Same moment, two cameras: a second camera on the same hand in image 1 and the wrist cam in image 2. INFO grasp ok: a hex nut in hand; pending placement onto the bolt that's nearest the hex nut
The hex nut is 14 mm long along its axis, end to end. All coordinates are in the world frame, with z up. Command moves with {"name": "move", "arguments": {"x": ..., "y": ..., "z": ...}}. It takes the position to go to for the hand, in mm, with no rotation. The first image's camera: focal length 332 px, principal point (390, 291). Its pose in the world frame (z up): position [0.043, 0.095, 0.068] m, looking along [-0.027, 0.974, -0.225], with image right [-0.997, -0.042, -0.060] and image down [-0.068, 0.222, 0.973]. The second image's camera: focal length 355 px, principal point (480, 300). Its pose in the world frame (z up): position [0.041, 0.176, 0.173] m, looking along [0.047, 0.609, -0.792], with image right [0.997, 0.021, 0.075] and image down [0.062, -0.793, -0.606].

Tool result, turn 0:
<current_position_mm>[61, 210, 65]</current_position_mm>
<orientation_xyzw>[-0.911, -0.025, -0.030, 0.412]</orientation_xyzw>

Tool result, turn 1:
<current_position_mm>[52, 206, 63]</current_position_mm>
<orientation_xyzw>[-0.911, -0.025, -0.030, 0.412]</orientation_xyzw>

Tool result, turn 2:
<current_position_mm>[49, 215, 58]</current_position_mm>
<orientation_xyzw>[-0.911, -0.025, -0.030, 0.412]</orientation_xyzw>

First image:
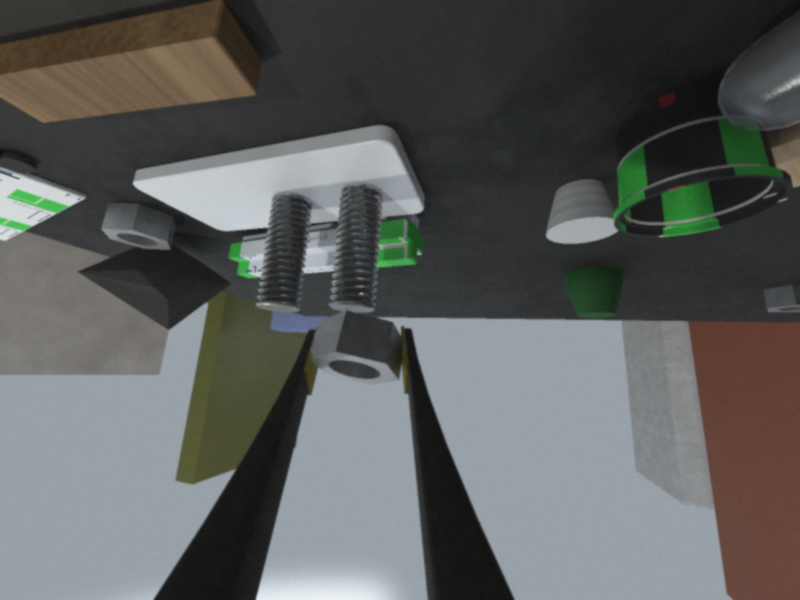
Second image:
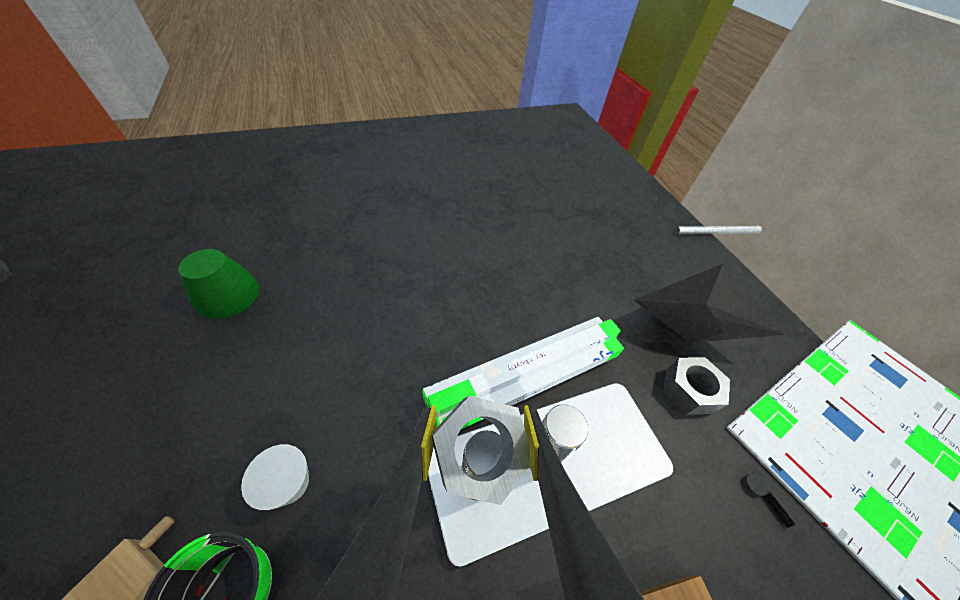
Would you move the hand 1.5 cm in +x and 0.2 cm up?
{"name": "move", "arguments": {"x": 64, "y": 215, "z": 60}}

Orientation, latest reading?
[-0.911, -0.025, -0.030, 0.412]

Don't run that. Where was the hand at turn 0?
[61, 210, 65]

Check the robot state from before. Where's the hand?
[49, 215, 58]
